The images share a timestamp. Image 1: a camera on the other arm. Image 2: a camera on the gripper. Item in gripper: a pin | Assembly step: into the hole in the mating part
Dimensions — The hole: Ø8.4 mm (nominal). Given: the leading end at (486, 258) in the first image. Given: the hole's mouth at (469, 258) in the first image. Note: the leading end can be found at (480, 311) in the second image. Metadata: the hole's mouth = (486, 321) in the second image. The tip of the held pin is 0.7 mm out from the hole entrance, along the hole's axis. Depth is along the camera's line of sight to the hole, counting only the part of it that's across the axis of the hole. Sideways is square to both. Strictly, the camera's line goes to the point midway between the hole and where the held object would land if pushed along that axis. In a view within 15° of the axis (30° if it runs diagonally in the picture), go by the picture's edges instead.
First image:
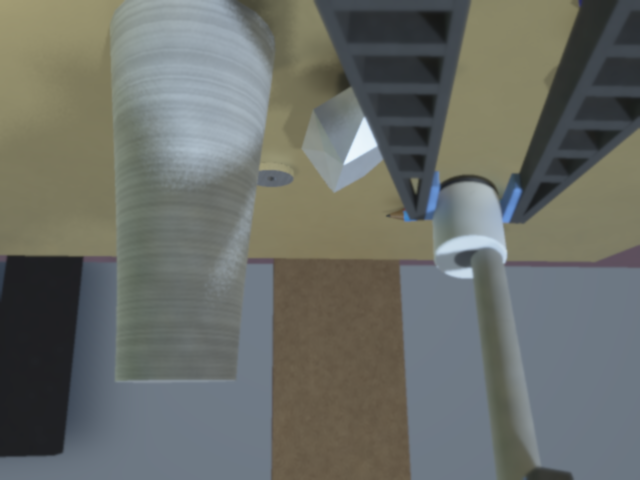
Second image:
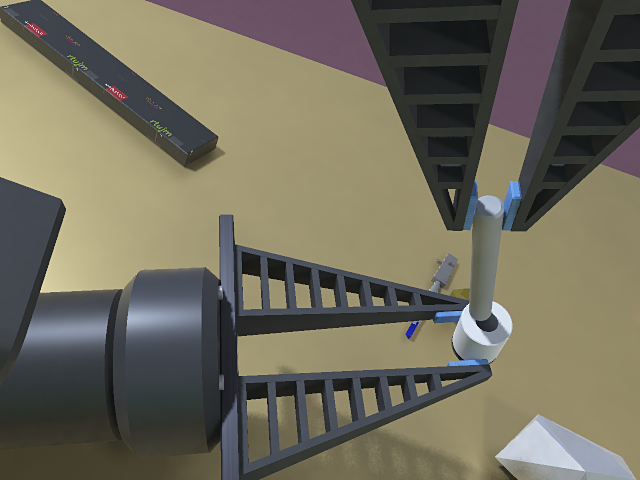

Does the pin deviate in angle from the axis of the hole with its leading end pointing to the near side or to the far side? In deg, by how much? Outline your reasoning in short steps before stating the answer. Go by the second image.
If it were straight, the pin would be seen about 30° from end-on
It's seen about 24° from end-on
Its tail end leans 30 - 24 = 6° to the near side, so its leading end points to the far side
Answer: far side, 6 degrees
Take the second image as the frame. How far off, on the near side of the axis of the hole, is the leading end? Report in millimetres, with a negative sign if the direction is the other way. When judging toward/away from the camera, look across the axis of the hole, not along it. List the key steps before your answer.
The second image: leading end at (480, 311), hole at (486, 321)
The first image: leading end at (486, 258), hole at (469, 258)
Let g be the gap along the axis, d the offset away from the second image's camera, and s the offset to the right in the second image
s ≈ -3.7 mm
In the second image it looks 2.2 mm out along the axis: 0.48 g + 0.88 d + 0.02 s = 2.2
In the first image it looks 0.1 mm out along the axis: 0.8 g + 0.45 d + 0.38 s = 0.1
Solving: g = 0.6 mm, d = 2.2 mm
Answer: -2.2
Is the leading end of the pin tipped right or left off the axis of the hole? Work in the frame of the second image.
right
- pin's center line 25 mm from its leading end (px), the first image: (497, 331)
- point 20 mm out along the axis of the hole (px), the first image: (475, 324)
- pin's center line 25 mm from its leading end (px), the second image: (482, 282)
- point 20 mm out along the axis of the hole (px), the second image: (499, 296)
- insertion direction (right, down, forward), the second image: [0.03, 0.55, 0.83]
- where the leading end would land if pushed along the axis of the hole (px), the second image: (479, 312)
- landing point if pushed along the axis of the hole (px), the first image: (486, 256)
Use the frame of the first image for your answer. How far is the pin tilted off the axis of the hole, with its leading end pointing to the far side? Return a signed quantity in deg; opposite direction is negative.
+10
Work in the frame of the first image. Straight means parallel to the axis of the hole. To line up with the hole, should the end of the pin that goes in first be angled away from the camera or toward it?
toward
